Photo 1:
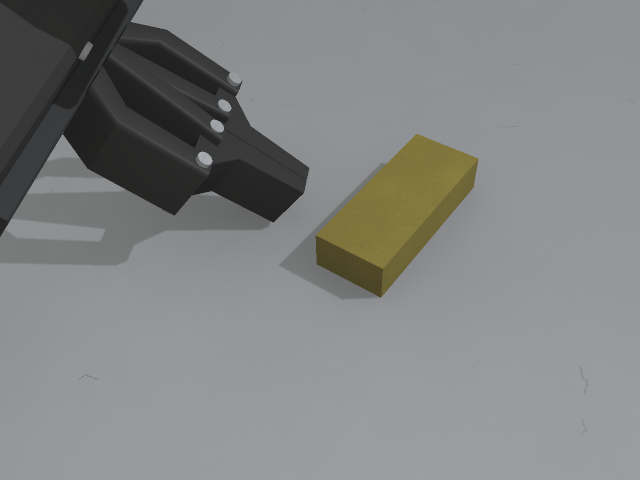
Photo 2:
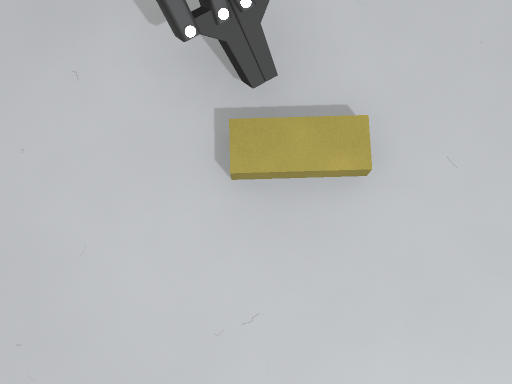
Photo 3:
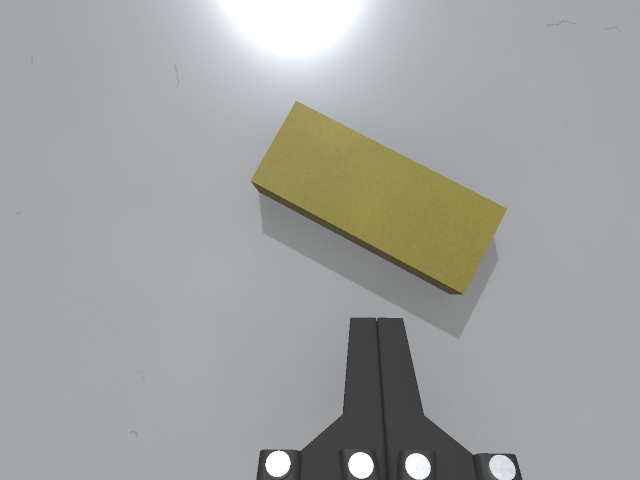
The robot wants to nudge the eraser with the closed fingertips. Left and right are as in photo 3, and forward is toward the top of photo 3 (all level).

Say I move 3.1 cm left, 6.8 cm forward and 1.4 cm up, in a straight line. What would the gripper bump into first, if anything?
The eraser

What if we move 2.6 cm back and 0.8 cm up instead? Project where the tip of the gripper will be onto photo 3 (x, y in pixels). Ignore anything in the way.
(378, 457)
